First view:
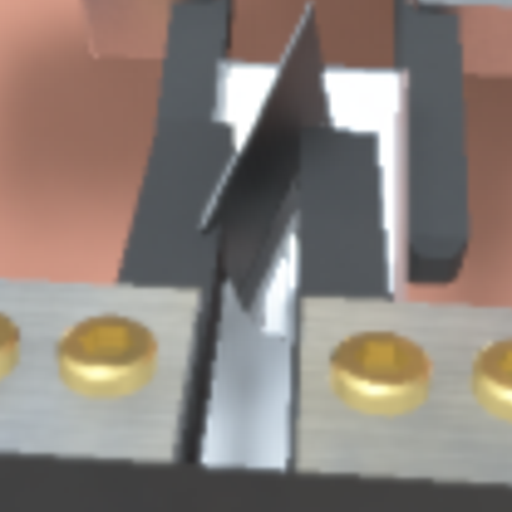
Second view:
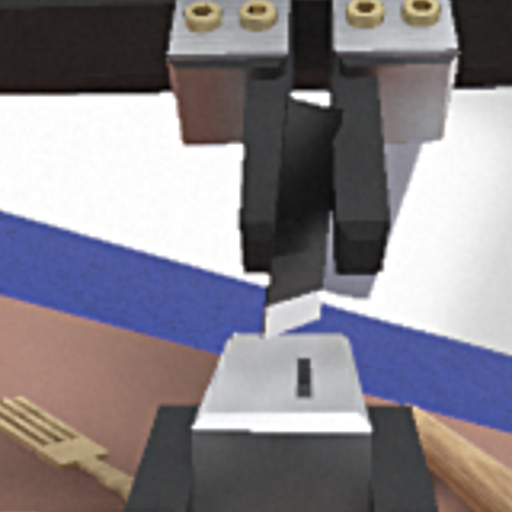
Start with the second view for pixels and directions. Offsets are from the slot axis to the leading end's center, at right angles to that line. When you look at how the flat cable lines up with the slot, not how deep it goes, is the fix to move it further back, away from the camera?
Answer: No
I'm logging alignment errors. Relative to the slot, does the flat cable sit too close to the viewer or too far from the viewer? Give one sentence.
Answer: It sits too far from the viewer.
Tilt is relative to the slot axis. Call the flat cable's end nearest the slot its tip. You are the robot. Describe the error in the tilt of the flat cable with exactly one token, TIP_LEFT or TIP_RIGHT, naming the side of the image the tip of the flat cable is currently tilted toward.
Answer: TIP_LEFT
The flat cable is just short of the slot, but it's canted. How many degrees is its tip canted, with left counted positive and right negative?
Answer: +6°
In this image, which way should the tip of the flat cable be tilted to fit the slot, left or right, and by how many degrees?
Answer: Right, 6 degrees
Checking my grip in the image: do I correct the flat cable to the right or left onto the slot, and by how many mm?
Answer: Right, 1.6 mm
